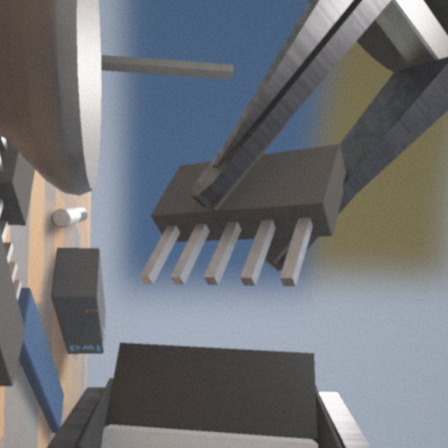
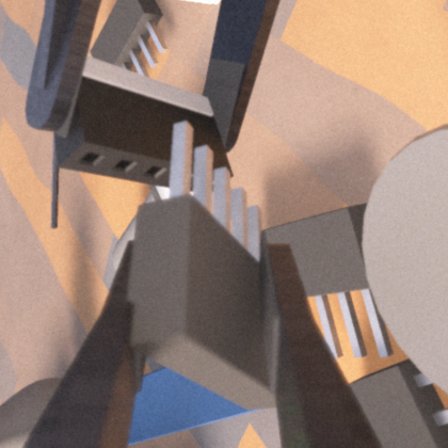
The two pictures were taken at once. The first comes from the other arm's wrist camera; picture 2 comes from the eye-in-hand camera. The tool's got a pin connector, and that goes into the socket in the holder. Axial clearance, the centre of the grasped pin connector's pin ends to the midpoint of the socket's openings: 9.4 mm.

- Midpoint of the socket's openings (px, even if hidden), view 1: [216, 355]
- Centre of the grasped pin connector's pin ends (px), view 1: [211, 281]
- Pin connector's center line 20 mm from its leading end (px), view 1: [239, 213]
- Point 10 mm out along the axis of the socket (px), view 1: [219, 313]
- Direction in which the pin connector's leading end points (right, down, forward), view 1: [-0.33, 0.74, -0.59]
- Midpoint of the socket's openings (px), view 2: [154, 172]
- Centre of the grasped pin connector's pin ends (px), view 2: [222, 171]
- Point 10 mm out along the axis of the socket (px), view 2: [164, 215]
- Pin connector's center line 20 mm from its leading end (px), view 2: [221, 275]
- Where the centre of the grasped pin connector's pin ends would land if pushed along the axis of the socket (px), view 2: [209, 130]
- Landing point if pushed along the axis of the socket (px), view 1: [207, 324]
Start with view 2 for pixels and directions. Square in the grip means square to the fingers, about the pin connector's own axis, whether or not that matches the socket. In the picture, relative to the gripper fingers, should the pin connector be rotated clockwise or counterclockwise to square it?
It should be rotated clockwise.
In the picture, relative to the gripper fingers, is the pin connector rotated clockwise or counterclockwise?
It's rotated counterclockwise.
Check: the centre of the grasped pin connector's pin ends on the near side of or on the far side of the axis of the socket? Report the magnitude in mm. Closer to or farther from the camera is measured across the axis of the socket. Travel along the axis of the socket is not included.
10 mm to the near side
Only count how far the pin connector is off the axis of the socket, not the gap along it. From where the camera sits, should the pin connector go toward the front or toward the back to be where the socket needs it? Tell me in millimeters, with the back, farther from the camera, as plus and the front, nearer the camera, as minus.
+10 mm
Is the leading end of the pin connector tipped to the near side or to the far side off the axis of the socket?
Far side
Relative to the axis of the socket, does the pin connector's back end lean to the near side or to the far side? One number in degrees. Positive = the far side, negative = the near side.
-5
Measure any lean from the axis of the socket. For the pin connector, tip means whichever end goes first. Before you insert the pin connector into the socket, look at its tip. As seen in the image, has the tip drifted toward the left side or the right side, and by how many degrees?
The right side, 16 degrees
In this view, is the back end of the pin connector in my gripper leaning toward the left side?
Yes
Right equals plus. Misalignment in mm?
13 mm
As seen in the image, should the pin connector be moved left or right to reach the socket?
Left
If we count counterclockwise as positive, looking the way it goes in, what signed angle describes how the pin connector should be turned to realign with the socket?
21°
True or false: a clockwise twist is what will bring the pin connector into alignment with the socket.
False
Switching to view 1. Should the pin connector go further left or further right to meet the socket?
right
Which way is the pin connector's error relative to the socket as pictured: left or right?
Left
